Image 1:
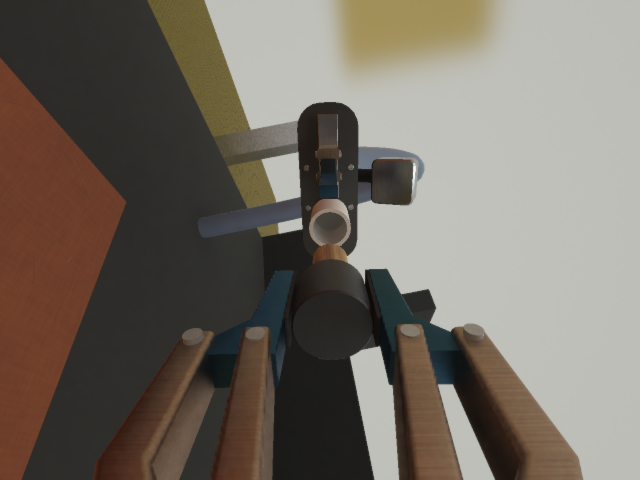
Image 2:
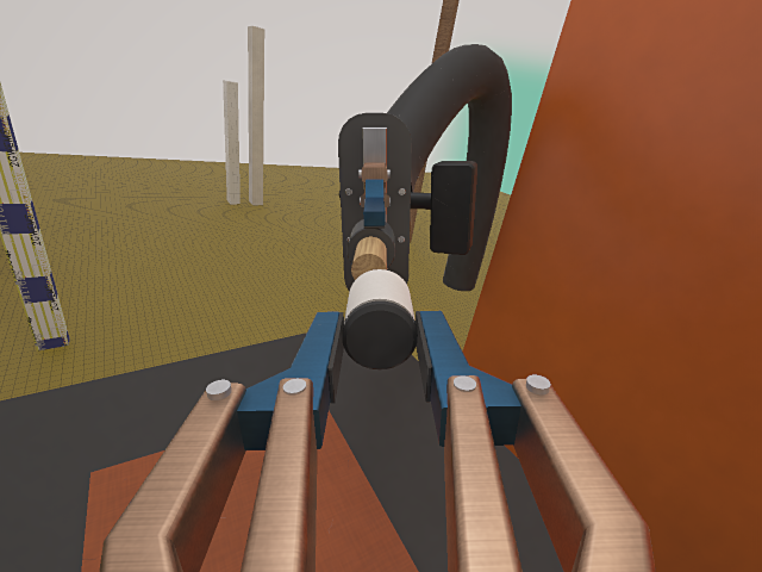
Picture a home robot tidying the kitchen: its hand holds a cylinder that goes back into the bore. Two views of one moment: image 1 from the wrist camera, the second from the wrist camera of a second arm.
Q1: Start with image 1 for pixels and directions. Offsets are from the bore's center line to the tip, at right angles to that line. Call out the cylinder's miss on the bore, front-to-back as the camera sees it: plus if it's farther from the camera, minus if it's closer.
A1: +4.5 mm
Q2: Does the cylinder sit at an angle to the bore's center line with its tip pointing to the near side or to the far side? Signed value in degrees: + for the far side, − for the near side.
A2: 1
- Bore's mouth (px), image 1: (329, 228)
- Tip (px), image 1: (330, 259)
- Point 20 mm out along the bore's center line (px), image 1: (330, 242)
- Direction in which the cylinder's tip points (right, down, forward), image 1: [-0.01, -0.33, 0.94]
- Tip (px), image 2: (369, 270)
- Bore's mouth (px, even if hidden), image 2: (379, 298)
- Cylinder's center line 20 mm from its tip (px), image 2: (370, 255)
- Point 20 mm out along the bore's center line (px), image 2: (379, 277)
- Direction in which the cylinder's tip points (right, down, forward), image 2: [0.01, 0.39, -0.92]
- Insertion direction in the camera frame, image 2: [0.03, 0.38, -0.93]
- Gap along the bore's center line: 29.2 mm
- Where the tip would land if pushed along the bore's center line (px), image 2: (367, 298)
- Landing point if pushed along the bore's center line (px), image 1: (329, 236)
